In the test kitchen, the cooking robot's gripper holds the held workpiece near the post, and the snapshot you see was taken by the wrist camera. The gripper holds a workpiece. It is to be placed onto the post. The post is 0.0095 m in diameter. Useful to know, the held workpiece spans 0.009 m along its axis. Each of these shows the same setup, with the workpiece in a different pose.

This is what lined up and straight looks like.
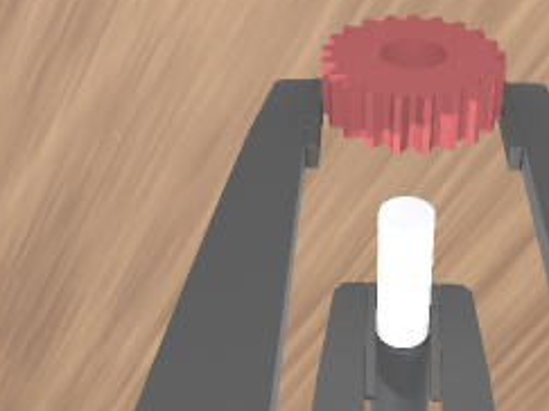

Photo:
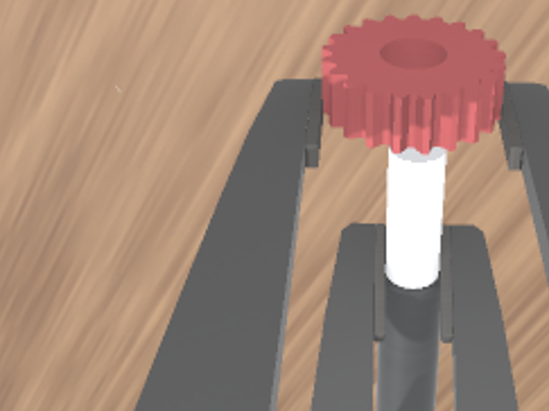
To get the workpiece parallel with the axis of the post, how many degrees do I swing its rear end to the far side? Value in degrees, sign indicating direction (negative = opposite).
0
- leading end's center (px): (411, 104)
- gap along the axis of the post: 8.7 mm

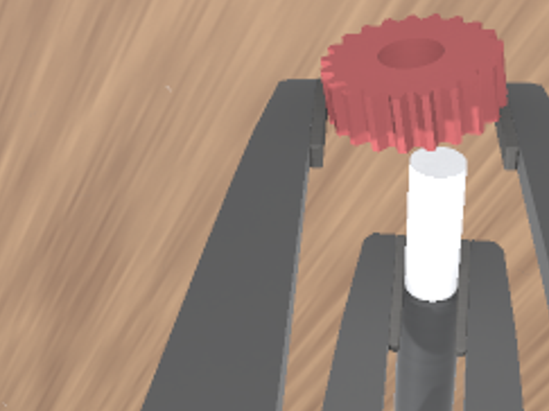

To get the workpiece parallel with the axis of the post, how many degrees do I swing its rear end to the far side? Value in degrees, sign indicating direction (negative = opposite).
0
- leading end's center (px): (417, 104)
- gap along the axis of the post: 12.3 mm

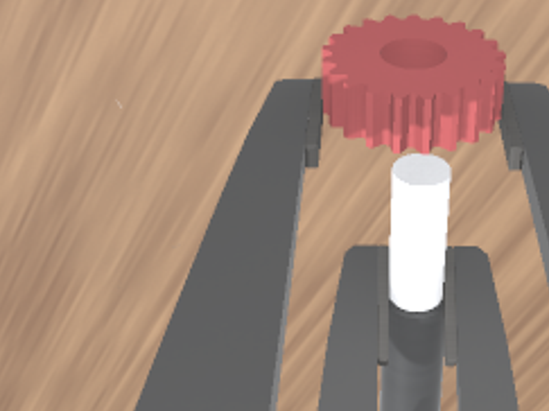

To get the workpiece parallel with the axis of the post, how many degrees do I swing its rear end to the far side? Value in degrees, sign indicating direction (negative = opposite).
0
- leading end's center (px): (411, 104)
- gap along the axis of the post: 11.3 mm

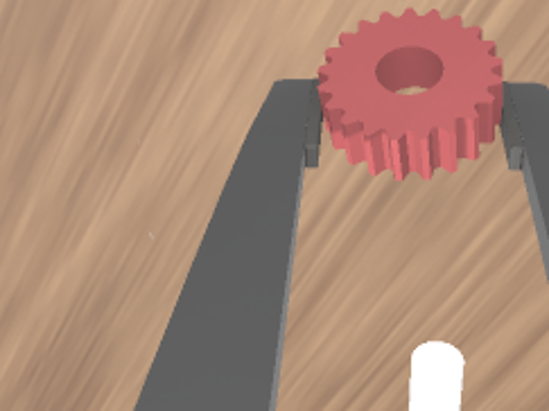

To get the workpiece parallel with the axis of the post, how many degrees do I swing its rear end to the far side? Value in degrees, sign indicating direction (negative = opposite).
17
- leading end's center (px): (413, 110)
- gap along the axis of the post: 50.4 mm

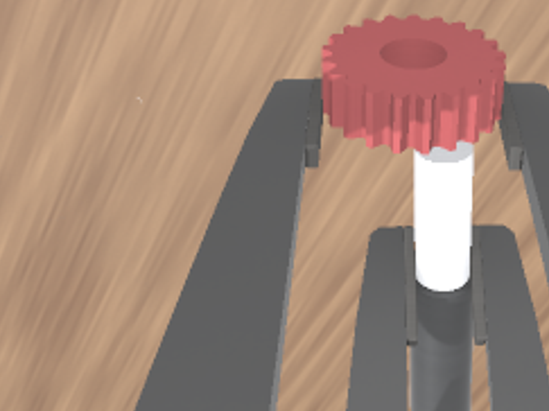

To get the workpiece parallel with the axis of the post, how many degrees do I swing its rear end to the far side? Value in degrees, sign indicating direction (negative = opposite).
0
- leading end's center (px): (411, 104)
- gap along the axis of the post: 7.9 mm

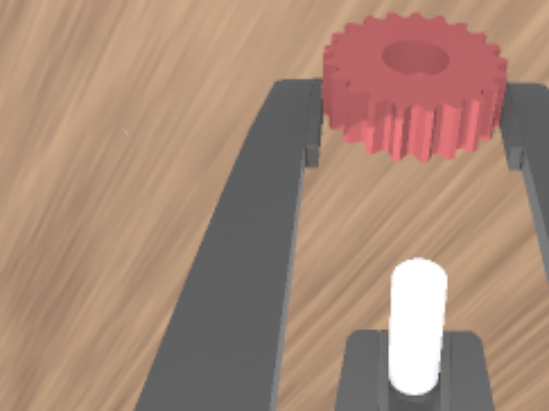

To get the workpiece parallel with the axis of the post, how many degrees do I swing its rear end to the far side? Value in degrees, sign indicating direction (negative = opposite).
-4
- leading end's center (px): (410, 106)
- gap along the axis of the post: 31.0 mm

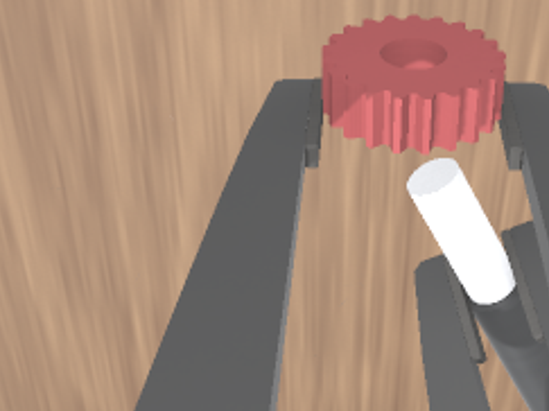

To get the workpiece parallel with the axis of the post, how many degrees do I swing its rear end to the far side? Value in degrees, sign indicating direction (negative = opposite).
7
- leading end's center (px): (411, 104)
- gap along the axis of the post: 15.7 mm
